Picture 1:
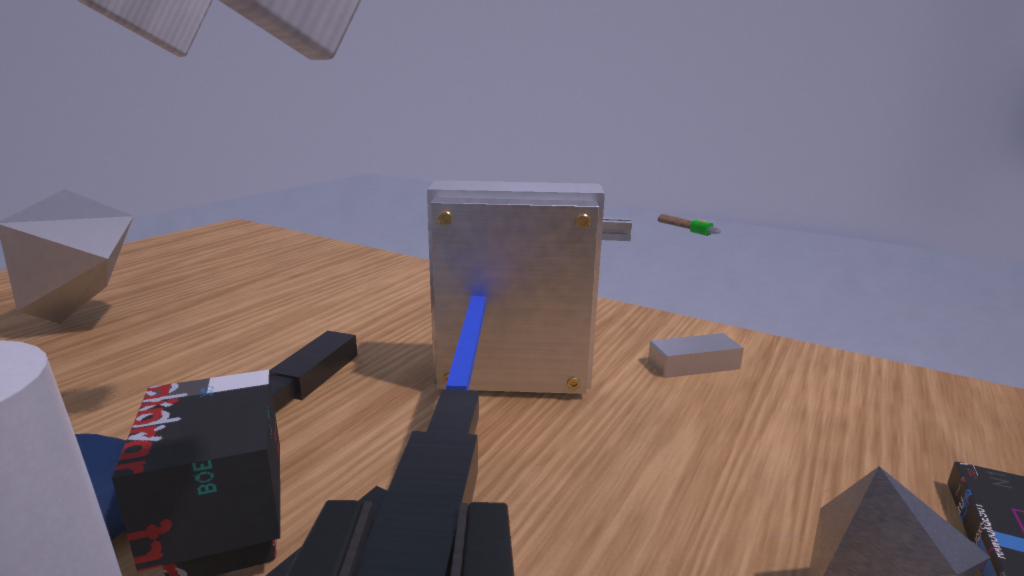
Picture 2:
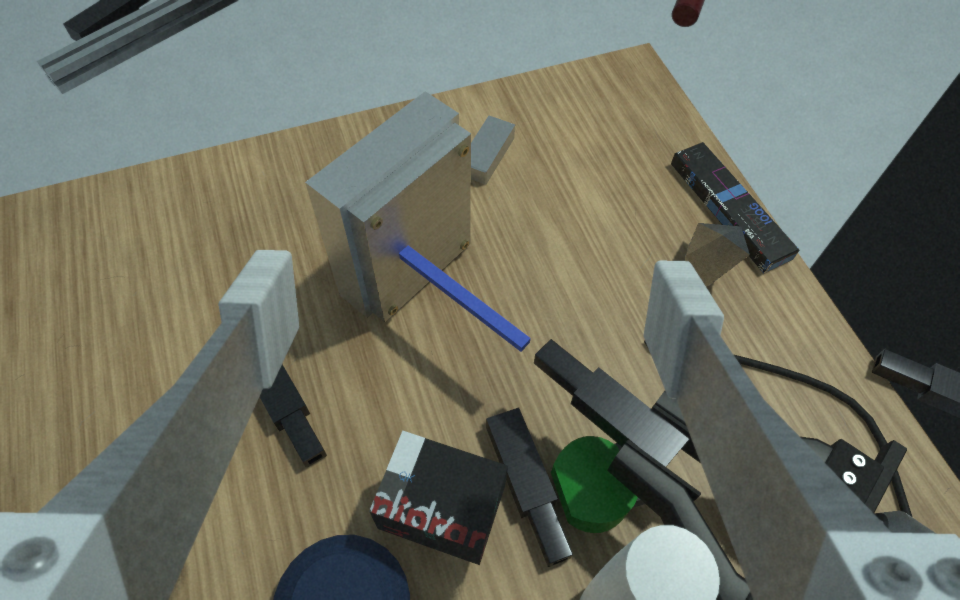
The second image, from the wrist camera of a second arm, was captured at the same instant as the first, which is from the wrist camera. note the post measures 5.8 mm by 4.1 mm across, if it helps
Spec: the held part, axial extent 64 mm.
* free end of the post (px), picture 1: [456, 392]
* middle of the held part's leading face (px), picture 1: [460, 403]
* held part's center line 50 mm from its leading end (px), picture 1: [418, 541]
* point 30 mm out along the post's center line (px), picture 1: [439, 458]
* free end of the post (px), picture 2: [525, 345]
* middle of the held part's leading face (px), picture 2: [542, 350]
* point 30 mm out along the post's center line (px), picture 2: [585, 390]
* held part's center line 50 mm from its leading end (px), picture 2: [642, 432]
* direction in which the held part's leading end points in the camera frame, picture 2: [-0.72, -0.59, 0.35]
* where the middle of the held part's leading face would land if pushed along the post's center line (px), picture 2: [529, 341]
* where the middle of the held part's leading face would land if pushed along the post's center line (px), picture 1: [463, 390]
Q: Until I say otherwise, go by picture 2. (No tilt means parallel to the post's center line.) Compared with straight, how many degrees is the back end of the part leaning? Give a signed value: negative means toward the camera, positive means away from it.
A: -2°
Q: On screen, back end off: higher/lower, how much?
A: Lower, 2°
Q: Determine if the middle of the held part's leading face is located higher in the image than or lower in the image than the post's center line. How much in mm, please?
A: higher, 2.1 mm
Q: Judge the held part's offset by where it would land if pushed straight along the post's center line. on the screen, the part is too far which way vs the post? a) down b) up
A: b
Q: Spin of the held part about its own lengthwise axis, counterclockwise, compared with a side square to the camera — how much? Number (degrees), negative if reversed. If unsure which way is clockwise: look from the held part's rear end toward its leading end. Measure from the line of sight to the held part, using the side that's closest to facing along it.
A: -24
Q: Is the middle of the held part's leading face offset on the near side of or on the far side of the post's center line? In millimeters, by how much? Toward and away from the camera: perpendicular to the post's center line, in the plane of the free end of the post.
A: far side, 0.2 mm
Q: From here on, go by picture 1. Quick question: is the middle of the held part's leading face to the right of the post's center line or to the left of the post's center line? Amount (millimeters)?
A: right, 1.9 mm
